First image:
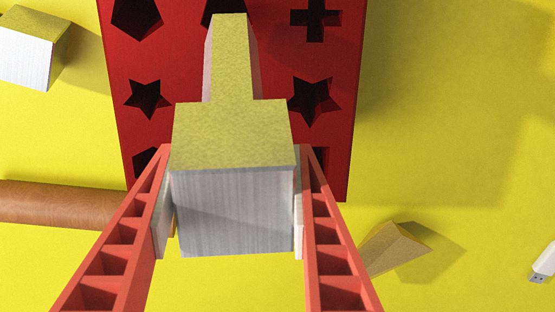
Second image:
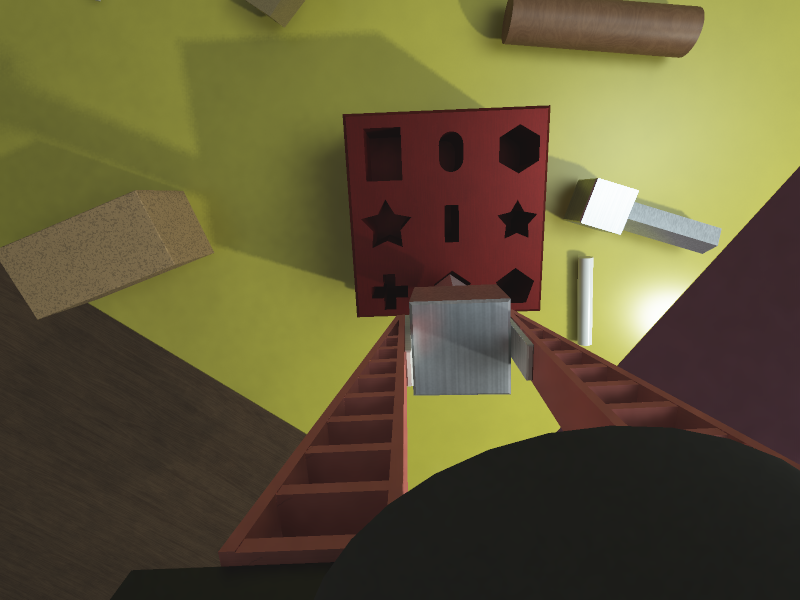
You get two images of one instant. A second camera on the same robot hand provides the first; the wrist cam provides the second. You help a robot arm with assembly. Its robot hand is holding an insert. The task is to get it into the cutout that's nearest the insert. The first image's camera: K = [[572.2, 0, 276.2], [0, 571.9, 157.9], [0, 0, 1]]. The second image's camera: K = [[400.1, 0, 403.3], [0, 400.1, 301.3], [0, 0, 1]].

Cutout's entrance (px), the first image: [226, 16]
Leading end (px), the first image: [230, 34]
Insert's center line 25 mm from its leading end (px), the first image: [231, 62]
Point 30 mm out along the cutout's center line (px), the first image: [221, 42]
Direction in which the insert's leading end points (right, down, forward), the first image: [-0.07, -0.62, 0.78]
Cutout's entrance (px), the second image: [452, 289]
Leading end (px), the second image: [450, 293]
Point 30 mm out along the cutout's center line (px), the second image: [457, 301]
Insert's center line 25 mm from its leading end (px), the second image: [451, 301]
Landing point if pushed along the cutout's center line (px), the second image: [447, 287]
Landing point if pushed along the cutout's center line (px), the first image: [233, 20]
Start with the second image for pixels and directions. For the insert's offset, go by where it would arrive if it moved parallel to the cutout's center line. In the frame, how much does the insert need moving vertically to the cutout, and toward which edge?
1.5 mm, toward the bottom edge
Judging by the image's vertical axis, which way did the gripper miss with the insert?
Up
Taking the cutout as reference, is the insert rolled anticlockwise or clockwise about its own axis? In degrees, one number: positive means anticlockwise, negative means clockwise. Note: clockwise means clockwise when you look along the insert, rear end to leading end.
+1
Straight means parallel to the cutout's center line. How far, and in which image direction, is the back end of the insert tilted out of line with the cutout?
5° to the left
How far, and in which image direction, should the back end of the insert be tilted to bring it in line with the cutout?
5° to the right
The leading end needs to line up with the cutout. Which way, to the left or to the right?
Right
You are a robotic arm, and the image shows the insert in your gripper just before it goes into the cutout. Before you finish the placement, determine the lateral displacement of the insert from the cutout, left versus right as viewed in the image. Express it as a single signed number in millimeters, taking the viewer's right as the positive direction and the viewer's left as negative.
-3.1 mm
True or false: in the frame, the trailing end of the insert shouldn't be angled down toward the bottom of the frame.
False
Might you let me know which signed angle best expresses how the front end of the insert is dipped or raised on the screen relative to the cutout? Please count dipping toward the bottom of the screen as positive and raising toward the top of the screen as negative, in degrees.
+4°
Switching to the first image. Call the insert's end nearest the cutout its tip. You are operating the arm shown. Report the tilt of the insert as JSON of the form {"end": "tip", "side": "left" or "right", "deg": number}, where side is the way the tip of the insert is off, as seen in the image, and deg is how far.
{"end": "tip", "side": "left", "deg": 5}
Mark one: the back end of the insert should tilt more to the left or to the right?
left
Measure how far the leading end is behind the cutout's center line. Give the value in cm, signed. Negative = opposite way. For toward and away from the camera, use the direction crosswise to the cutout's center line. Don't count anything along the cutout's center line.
+0.10
